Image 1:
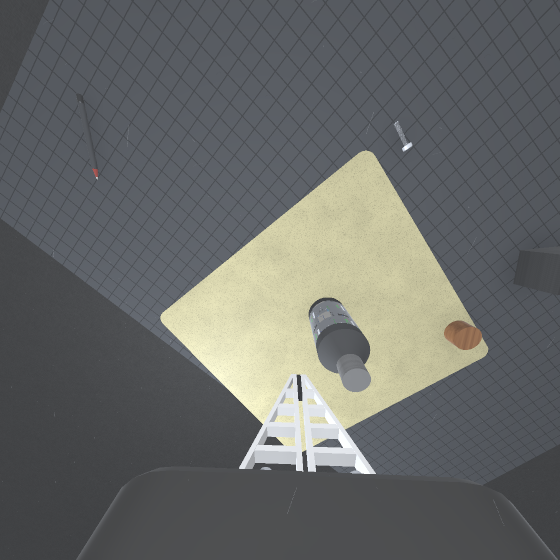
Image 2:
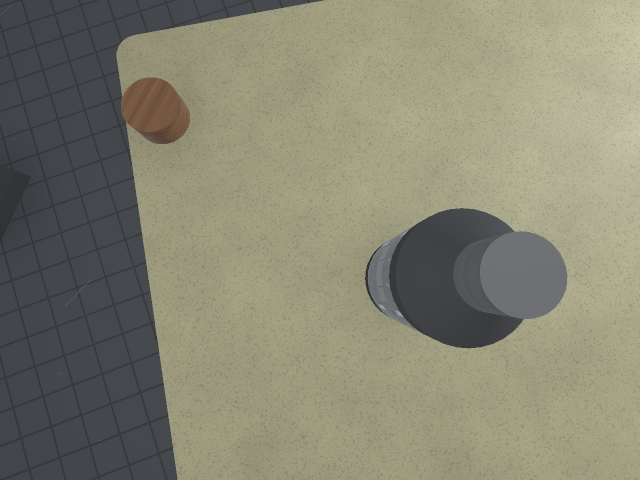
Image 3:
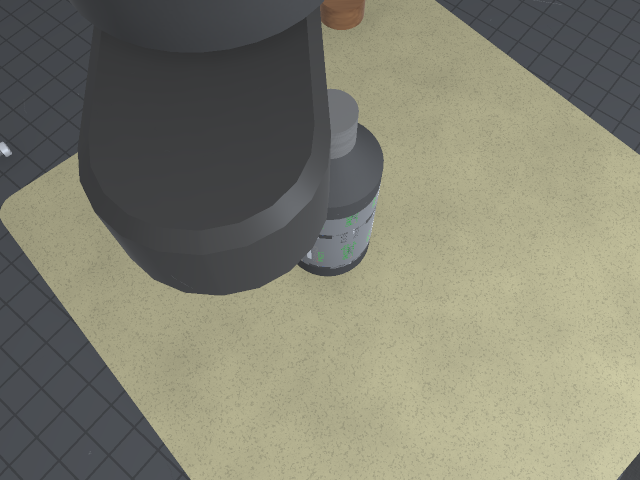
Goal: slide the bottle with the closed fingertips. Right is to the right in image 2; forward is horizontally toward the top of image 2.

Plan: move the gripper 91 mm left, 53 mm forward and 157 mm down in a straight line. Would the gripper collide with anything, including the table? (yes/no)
yes
